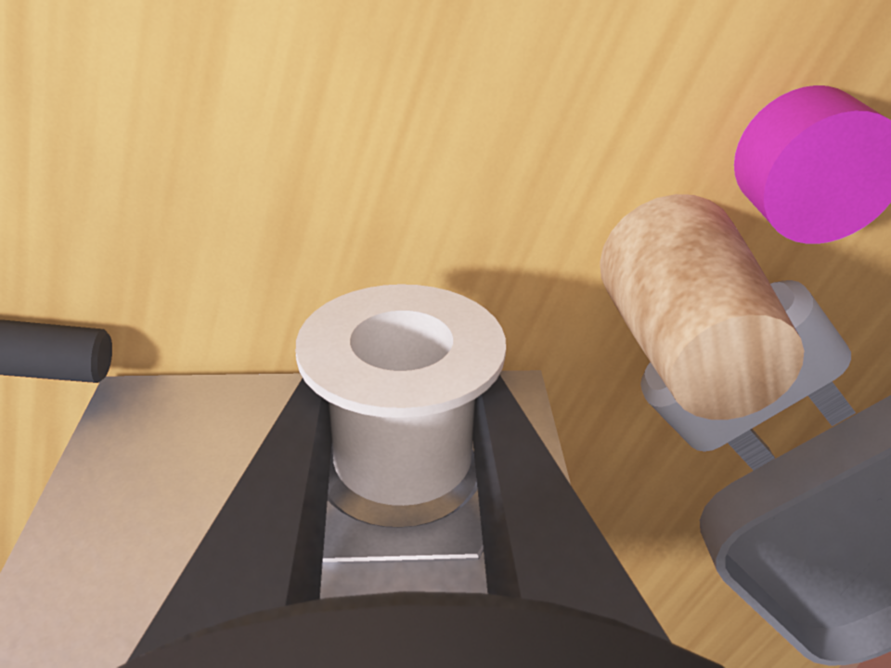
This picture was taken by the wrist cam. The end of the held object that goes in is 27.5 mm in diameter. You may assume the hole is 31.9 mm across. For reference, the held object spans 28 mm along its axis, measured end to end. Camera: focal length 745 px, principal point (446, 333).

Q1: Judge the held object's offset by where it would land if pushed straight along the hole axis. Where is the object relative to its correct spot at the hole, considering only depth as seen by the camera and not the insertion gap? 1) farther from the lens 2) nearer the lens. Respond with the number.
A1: 2
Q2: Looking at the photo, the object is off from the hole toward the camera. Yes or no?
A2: Yes
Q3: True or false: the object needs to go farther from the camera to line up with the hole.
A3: True
